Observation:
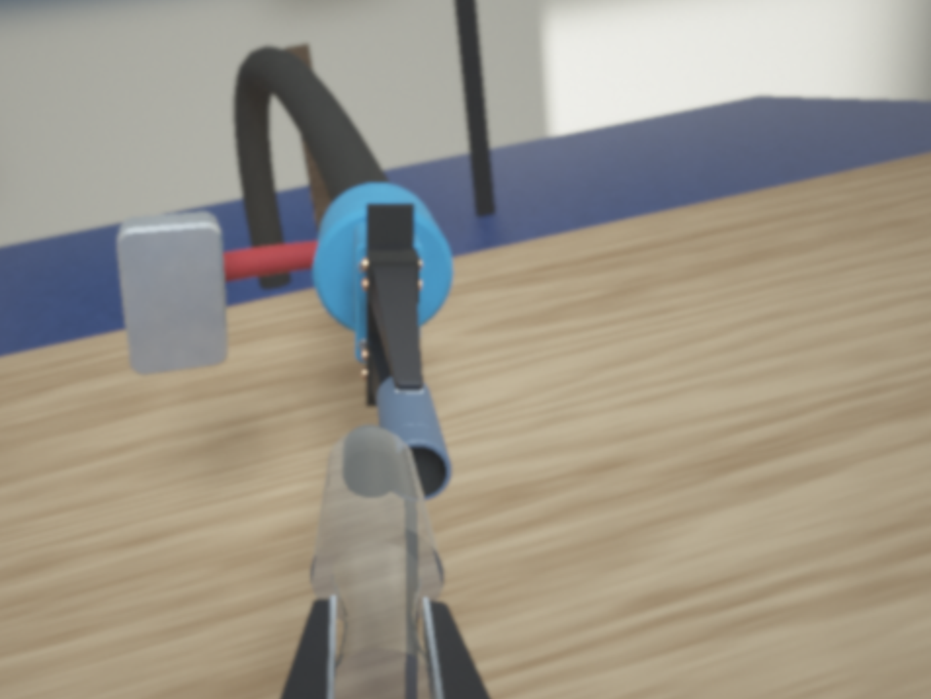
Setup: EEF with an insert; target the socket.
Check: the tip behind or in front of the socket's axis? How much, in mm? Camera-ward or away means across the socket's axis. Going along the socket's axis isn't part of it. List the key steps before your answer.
Tip at (369, 446), socket at (417, 472)
Gap along the axis ≈ 0.6 mm
Pushed straight in, it lands at (369, 445)
Its miss has a component of 31.8 px toward the viewer
Scale that way ≈ 3.94 px/mm
Offset = 31.8 / 3.94 = 8.1 mm
So: in front, 8.1 mm
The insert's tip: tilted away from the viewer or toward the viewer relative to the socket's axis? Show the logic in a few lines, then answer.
Tip at (369, 446)
50 mm back along its center line: (381, 665)
If it were straight, that would be at (381, 642)
The difference has a component of 23.9 px away from the viewer
At about 5.84 px/mm, that's 23.9 / 5.84 = 4.1 mm
Its back end leans asin(4.1 / 50) = 5° that way, so its tip points toward the viewer
So: toward
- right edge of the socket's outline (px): (446, 469)
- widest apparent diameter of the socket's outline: 58 px
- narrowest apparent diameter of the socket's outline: 52 px
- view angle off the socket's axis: 34°
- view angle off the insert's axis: 37°
